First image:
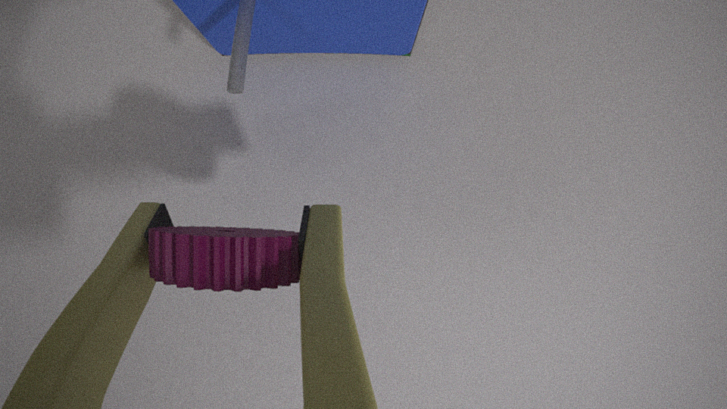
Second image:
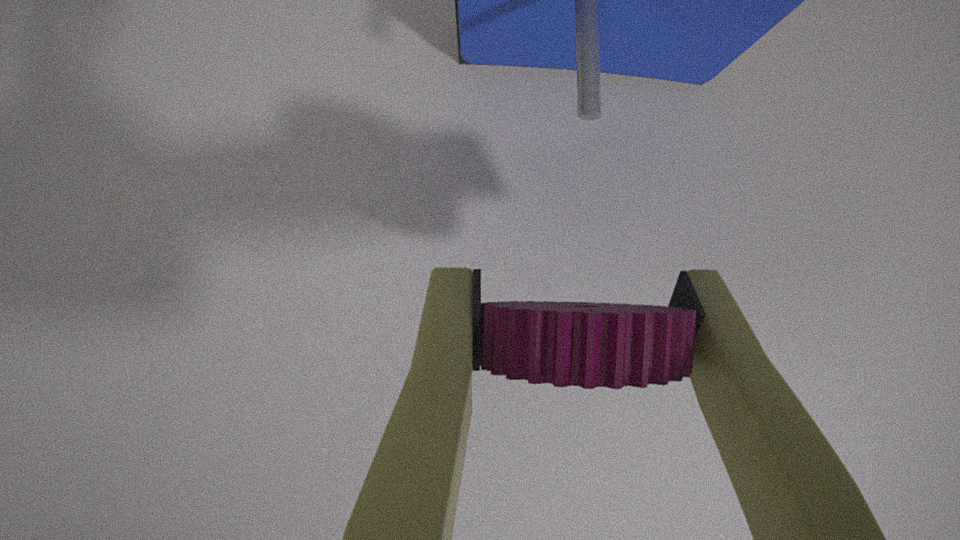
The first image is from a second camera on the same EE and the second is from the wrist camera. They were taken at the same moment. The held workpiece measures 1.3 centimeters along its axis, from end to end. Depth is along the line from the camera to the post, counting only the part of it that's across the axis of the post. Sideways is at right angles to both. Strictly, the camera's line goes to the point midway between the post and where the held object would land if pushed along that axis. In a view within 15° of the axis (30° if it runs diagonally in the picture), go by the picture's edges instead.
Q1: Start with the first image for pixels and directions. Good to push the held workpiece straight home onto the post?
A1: Yes. It's lined up and straight, so slide it straight on.
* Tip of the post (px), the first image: (234, 91)
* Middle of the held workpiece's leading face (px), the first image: (226, 230)
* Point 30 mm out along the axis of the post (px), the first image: (227, 191)
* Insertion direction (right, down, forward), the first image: [0.03, -1.00, 0.03]
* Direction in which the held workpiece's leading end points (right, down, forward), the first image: [0.03, -1.00, 0.03]
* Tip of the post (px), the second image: (589, 117)
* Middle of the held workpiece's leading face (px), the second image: (588, 306)
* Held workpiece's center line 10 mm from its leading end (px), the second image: (585, 353)
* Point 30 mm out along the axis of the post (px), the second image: (589, 252)
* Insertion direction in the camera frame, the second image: [0.03, -1.00, 0.03]
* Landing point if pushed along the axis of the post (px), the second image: (589, 117)
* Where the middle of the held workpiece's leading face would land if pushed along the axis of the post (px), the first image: (235, 91)
